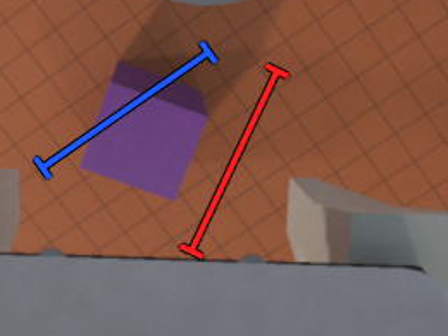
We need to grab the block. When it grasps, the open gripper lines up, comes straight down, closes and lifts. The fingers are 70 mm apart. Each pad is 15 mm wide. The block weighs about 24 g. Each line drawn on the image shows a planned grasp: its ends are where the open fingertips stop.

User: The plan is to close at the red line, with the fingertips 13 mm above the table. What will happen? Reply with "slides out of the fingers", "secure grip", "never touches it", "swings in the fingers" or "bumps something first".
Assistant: never touches it
